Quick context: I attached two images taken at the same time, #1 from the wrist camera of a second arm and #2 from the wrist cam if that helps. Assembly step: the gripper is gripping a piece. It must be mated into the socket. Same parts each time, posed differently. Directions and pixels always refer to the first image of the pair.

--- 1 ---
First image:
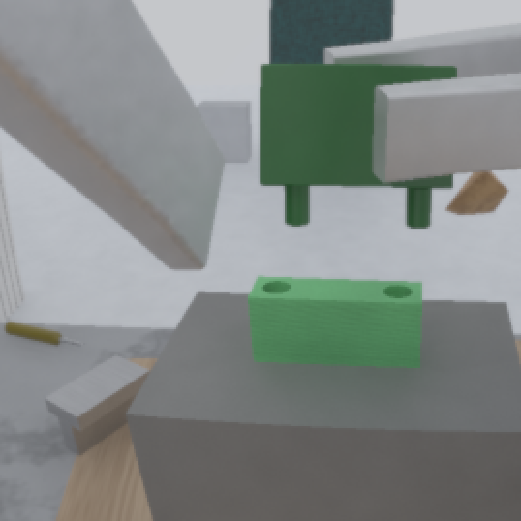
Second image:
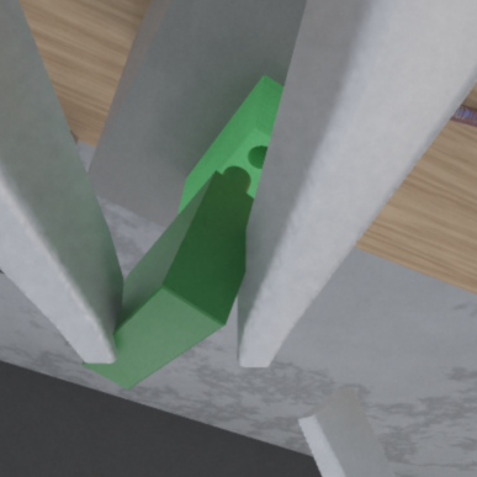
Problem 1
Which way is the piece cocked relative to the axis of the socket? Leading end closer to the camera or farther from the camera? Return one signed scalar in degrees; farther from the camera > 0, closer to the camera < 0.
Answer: -10
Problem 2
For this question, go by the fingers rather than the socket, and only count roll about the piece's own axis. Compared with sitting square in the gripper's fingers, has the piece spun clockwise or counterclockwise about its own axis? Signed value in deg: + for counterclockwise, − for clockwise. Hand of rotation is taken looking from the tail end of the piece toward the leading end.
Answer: -29
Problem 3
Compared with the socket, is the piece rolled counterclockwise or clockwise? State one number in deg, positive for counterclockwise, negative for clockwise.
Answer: -1
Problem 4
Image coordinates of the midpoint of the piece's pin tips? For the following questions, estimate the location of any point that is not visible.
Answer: (357, 225)
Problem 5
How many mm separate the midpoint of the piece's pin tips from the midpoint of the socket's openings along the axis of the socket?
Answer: 15.9 mm

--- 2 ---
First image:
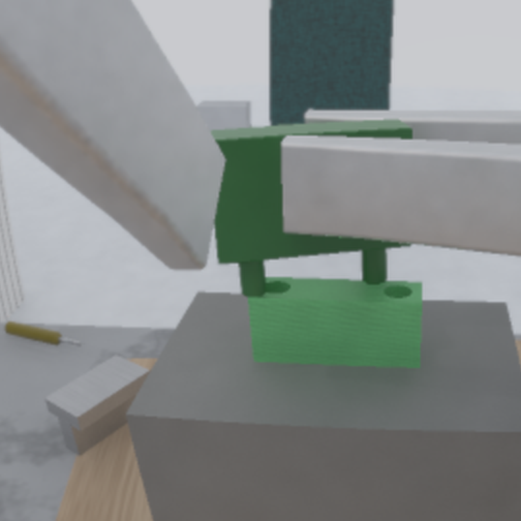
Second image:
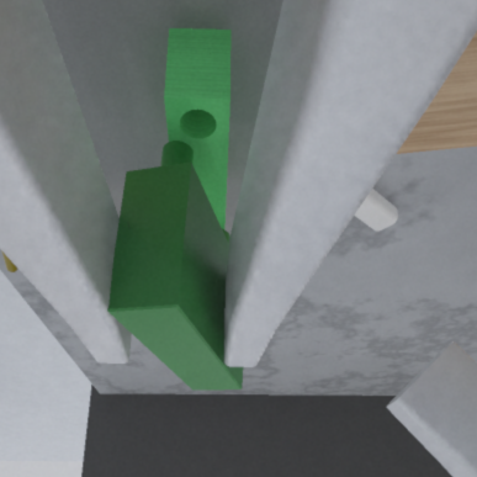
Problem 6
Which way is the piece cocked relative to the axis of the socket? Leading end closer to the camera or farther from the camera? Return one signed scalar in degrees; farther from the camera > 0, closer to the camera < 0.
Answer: -3
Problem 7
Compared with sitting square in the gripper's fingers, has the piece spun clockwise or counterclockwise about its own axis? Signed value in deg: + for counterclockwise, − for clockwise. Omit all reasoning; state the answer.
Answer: 17
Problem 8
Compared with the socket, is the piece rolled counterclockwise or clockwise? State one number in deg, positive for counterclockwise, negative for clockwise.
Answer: 16
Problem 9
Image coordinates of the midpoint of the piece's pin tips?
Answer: (314, 286)
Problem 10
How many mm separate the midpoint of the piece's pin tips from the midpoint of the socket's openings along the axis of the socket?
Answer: 0.6 mm

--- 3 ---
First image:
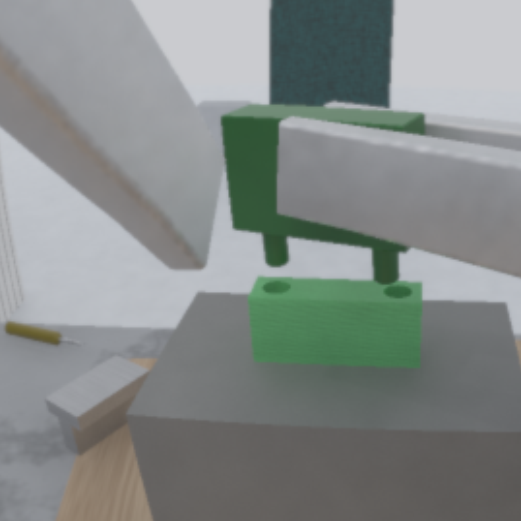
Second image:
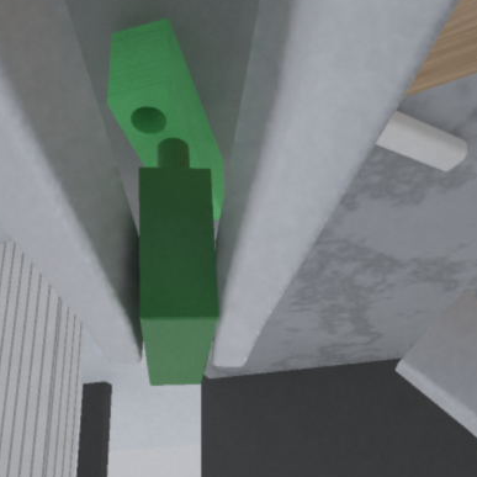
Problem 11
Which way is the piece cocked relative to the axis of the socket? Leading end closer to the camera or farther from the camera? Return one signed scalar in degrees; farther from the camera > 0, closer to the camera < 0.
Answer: 1
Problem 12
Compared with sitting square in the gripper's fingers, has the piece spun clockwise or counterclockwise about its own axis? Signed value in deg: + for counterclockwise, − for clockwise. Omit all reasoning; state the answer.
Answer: -4
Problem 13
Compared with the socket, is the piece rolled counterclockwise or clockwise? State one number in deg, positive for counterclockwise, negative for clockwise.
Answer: -21
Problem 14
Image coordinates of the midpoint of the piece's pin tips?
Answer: (329, 271)
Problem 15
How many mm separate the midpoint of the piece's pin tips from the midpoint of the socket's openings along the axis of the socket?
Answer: 5.0 mm

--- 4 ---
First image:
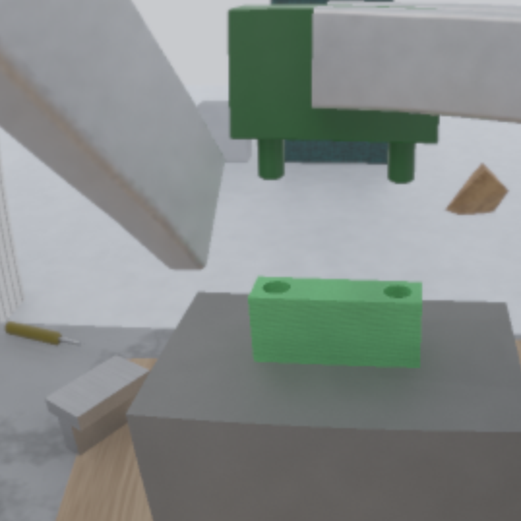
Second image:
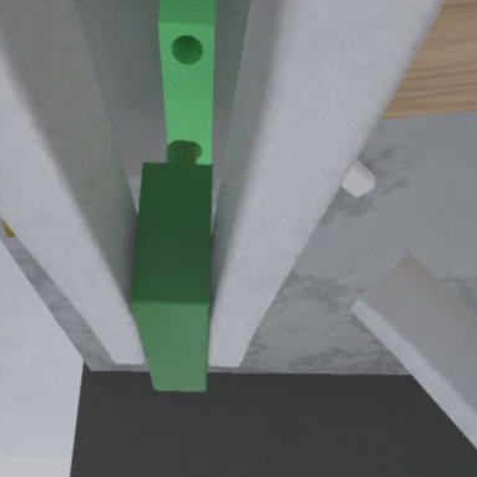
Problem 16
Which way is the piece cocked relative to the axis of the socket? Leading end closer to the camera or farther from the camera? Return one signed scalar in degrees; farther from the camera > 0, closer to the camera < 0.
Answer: 0
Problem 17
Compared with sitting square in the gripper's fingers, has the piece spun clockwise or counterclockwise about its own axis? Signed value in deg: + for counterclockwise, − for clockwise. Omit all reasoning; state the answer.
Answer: 0
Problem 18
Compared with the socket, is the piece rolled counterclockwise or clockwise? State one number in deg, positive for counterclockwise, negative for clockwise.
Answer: 0
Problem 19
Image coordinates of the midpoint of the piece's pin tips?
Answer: (335, 178)
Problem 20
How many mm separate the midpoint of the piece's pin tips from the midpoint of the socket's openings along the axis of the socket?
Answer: 32.2 mm
